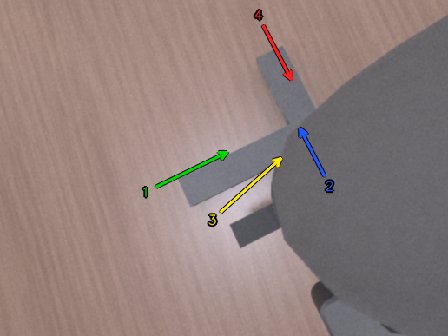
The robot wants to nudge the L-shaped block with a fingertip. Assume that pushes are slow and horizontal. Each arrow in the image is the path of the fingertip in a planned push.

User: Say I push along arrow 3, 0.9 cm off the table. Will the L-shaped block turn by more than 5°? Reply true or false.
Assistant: false
